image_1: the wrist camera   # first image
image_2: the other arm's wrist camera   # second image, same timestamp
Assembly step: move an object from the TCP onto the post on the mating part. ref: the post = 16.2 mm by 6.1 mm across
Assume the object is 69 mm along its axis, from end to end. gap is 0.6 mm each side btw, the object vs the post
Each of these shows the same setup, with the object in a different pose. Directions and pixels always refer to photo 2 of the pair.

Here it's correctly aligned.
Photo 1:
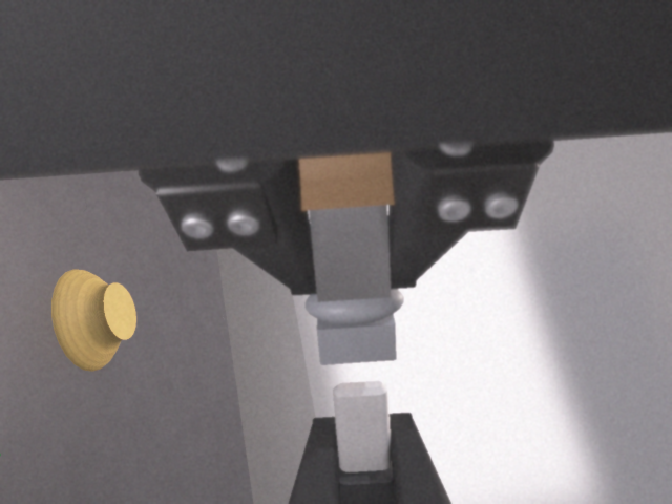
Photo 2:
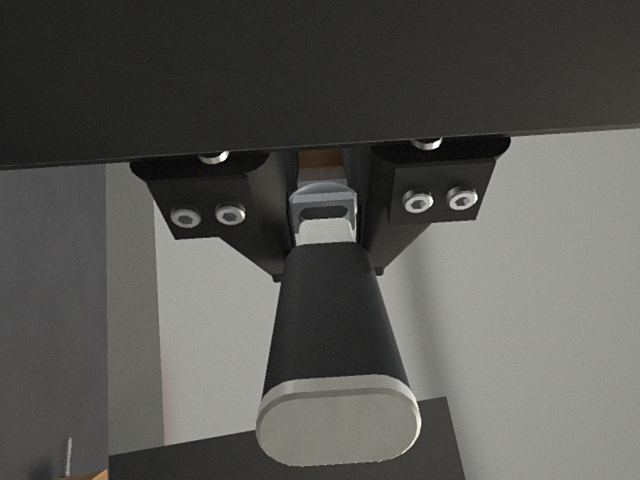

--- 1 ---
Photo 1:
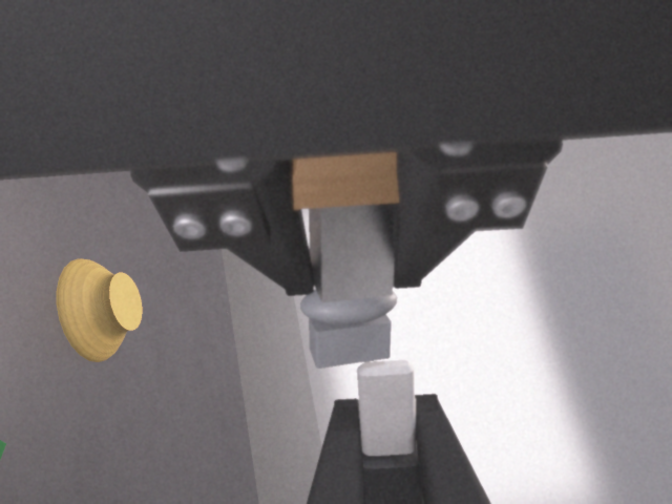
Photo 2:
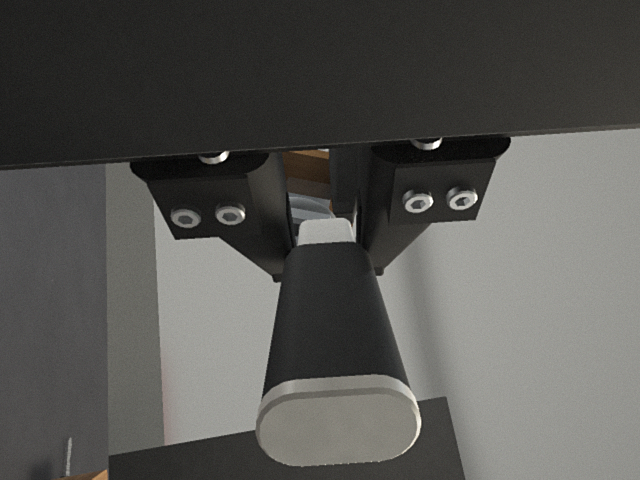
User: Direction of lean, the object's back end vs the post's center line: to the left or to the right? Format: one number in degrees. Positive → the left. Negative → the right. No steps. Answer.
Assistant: -4

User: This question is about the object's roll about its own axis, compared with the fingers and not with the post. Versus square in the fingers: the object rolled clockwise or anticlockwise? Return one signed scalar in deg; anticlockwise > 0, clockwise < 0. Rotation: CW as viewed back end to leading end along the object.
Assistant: +14

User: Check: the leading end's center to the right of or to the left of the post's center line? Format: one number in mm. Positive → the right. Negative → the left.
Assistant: -9.5

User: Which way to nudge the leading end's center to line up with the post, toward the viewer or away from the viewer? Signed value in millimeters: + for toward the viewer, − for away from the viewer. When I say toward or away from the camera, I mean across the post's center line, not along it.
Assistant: +3.7

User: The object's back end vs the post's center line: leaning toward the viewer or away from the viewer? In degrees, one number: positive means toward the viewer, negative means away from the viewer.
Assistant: -1

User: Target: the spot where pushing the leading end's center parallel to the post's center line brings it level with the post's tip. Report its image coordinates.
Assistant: [294, 236]

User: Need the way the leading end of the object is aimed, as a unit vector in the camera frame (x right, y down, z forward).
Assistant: [-0.05, 0.30, -0.95]

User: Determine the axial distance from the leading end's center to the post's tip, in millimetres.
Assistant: 2.3 mm

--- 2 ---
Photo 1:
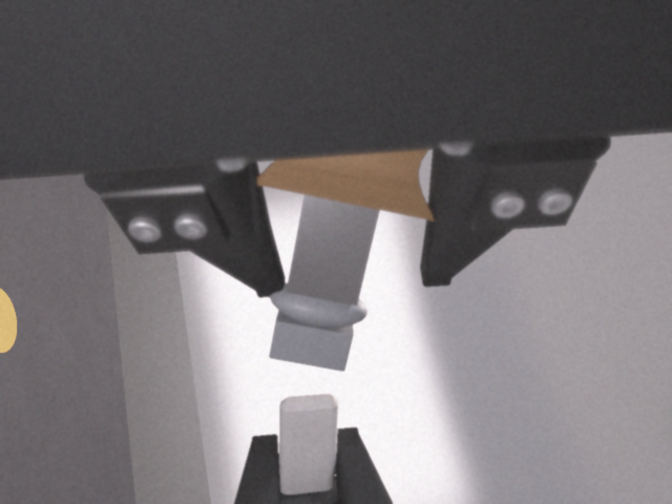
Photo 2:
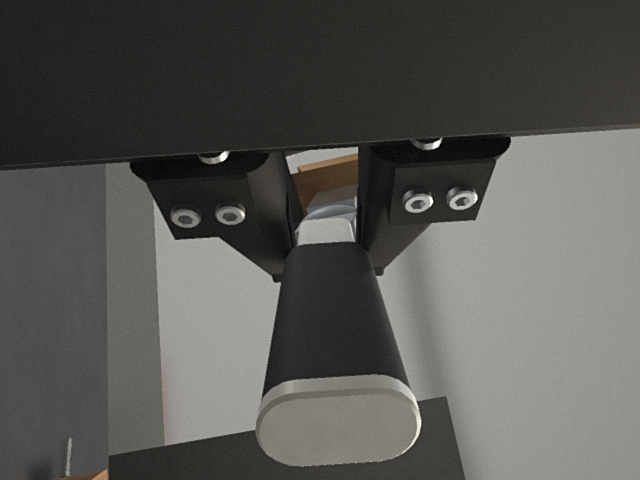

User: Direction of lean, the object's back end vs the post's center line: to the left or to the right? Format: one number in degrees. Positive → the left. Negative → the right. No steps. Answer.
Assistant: -10

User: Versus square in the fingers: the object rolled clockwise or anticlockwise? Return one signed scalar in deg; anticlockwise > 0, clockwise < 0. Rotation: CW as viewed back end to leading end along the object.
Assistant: +1

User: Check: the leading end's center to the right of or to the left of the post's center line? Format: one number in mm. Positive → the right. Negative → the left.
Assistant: +0.3

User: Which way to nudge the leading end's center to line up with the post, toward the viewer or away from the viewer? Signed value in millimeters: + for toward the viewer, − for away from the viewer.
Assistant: +8.0

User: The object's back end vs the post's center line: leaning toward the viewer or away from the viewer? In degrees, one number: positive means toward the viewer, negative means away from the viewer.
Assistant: -1

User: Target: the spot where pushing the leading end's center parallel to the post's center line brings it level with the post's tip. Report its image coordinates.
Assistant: [327, 250]

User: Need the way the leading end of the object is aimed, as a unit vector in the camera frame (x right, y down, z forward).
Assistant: [-0.15, 0.31, -0.94]

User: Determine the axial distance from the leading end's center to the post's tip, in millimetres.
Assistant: 8.3 mm

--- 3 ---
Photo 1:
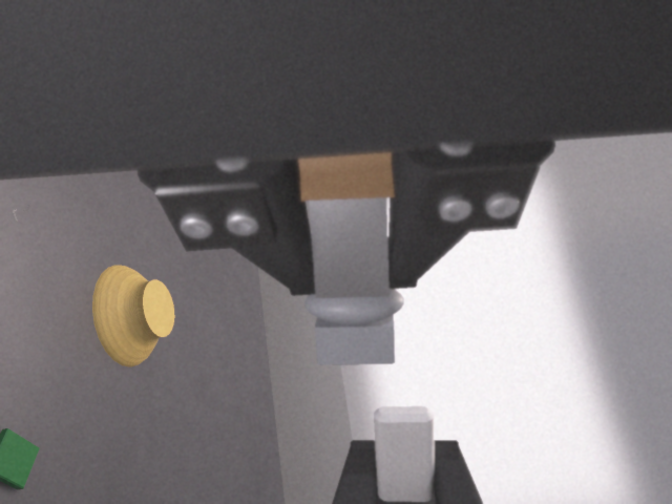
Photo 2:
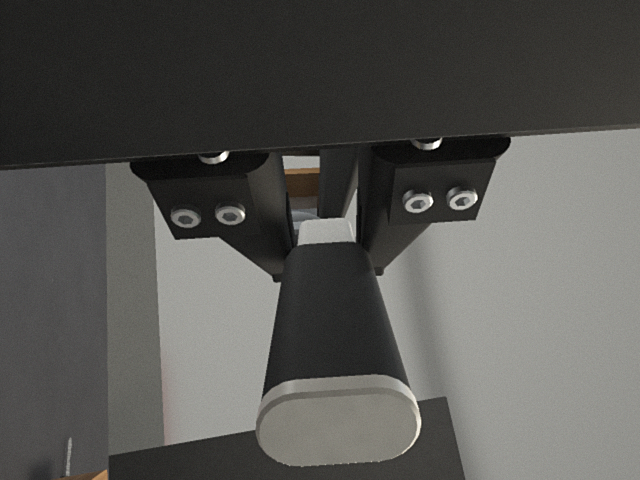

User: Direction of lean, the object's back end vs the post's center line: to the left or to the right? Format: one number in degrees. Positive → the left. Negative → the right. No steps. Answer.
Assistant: -1

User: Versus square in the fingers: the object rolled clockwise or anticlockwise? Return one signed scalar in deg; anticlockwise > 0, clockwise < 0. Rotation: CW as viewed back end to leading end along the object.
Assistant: -3

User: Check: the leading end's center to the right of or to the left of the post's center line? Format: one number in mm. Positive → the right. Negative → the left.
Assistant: -11.1

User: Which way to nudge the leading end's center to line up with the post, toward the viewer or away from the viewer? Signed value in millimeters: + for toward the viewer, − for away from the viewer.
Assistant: +10.8

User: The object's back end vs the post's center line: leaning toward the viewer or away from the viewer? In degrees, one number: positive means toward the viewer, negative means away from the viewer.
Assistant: -4

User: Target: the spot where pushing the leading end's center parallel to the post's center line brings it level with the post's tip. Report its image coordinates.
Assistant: [288, 256]

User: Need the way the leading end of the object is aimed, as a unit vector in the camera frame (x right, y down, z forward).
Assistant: [0.00, 0.25, -0.97]

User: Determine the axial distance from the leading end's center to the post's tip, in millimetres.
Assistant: 11.4 mm

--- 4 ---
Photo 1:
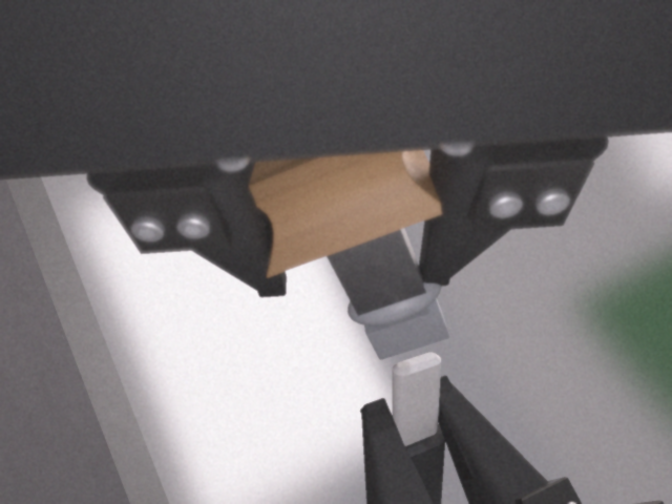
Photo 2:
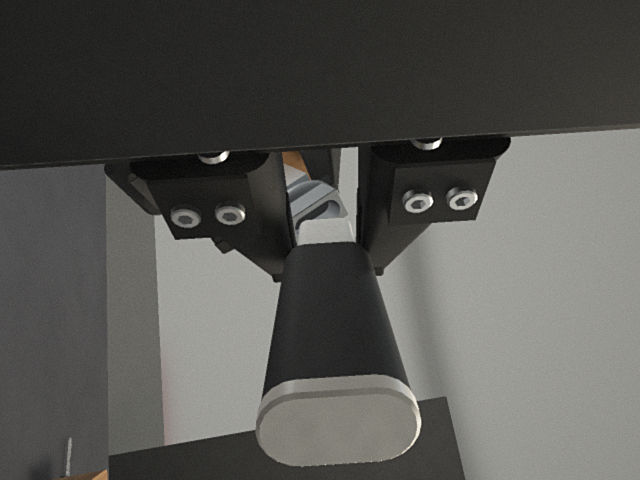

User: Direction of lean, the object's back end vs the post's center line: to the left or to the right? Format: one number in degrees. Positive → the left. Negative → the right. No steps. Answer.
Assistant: +22

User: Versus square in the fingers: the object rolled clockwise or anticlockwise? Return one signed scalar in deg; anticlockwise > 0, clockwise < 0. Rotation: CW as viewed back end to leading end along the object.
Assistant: +1

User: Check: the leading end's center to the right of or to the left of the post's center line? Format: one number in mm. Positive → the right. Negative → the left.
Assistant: -2.2

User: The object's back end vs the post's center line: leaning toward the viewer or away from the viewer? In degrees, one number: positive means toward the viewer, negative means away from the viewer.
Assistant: 0

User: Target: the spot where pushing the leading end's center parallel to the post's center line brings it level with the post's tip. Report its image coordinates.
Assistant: [318, 227]

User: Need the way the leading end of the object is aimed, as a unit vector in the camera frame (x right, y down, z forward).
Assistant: [0.40, 0.28, -0.87]

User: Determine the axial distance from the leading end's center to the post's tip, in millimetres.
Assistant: 9.3 mm
